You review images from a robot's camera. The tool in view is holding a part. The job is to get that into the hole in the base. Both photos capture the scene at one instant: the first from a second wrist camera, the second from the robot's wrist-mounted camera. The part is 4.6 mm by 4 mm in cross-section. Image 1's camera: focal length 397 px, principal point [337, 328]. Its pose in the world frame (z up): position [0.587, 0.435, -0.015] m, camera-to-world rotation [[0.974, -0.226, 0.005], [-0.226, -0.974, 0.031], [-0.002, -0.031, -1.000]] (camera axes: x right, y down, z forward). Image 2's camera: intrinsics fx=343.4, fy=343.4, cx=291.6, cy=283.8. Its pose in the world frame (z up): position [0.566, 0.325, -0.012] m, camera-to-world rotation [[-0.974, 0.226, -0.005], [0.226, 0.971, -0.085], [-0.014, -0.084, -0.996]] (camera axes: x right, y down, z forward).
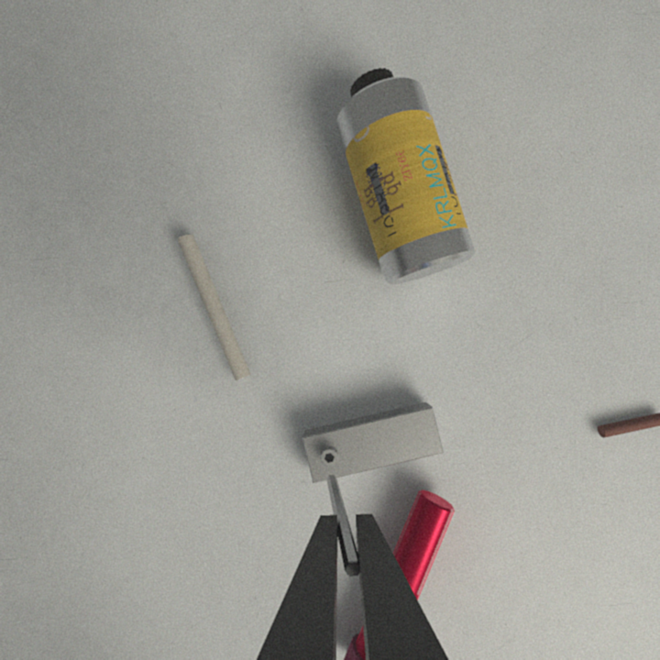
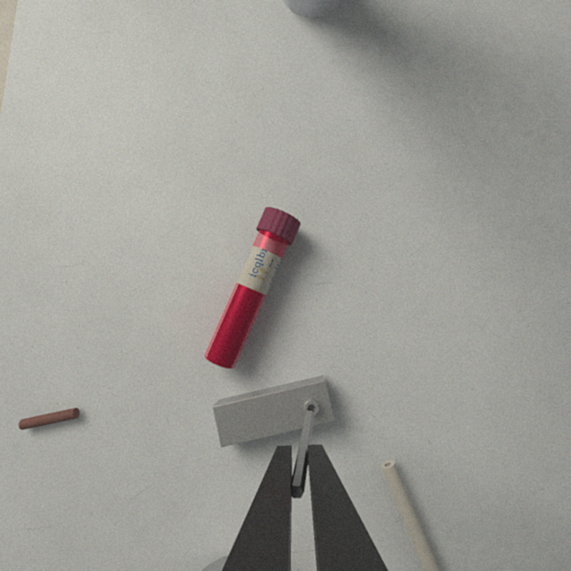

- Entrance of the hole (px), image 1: [329, 457]
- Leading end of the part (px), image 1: [331, 479]
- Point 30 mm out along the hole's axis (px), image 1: [327, 478]
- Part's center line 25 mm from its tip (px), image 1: [336, 500]
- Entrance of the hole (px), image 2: [311, 408]
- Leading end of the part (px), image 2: [310, 414]
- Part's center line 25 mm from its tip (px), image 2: [306, 432]
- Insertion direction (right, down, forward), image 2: [0.01, 0.08, 1.00]
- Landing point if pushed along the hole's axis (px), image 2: [308, 403]
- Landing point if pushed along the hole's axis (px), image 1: [332, 463]

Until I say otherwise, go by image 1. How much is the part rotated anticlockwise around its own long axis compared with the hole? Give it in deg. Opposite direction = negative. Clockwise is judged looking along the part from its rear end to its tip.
-11

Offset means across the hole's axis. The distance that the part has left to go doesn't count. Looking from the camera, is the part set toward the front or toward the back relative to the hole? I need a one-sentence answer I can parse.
It is set toward the back.

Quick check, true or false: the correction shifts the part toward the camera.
True

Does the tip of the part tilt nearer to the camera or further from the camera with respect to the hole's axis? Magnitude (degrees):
2 deg further

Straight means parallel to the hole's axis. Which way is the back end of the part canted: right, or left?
It's canted right.

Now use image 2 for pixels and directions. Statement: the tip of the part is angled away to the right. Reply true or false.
true

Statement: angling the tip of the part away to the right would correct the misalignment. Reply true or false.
false

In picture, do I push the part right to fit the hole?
Yes
